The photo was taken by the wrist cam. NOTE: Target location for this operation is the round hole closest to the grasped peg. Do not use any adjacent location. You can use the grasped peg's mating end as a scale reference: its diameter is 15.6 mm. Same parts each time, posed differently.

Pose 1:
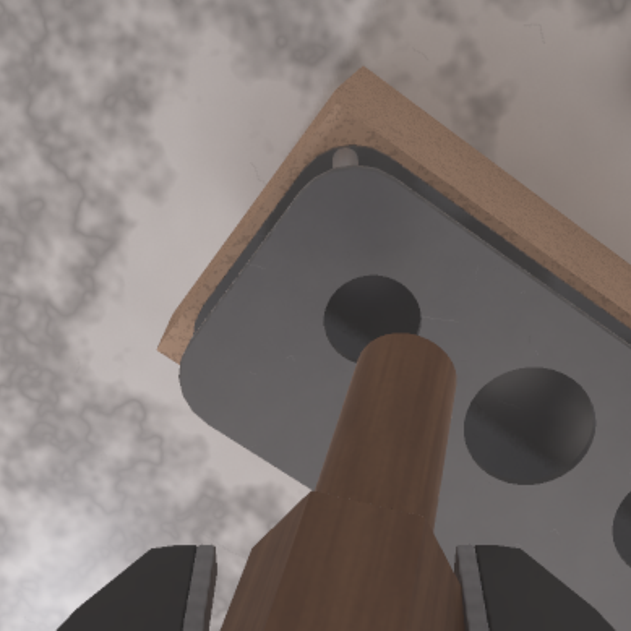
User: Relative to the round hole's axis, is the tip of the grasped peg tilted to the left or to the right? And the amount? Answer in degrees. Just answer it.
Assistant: 14° right

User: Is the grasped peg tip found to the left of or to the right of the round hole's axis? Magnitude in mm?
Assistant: 4.8 mm right

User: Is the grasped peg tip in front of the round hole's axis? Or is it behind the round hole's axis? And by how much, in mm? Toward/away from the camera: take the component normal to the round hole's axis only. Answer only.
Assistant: 2.4 mm in front

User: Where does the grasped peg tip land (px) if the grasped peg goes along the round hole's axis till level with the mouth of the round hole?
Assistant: [396, 305]

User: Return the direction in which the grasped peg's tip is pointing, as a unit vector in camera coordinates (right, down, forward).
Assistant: [0.22, -0.42, 0.88]

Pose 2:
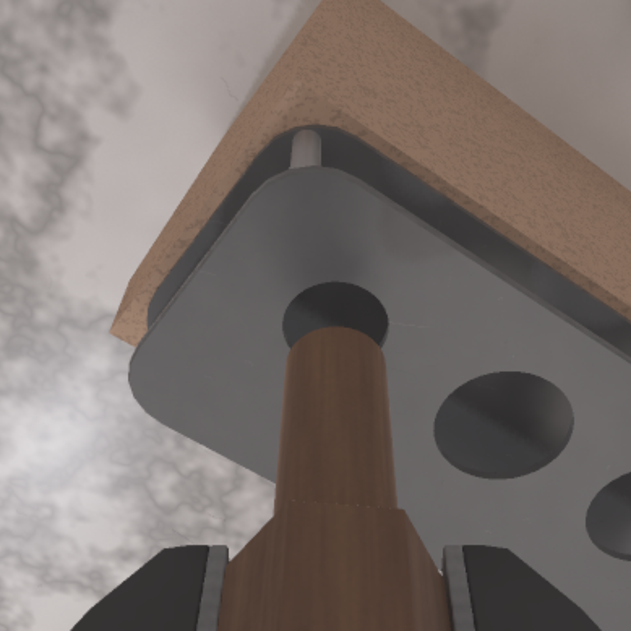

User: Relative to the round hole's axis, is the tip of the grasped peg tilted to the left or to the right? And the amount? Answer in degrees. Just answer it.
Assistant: 0°

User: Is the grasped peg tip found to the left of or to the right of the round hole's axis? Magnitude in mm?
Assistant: 0.0 mm

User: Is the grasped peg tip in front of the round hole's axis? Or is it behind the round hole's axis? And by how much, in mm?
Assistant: 1.9 mm in front

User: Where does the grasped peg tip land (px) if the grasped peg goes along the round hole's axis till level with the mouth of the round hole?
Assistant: [335, 317]

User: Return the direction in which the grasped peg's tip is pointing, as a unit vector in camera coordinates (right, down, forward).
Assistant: [0.00, -0.45, 0.89]
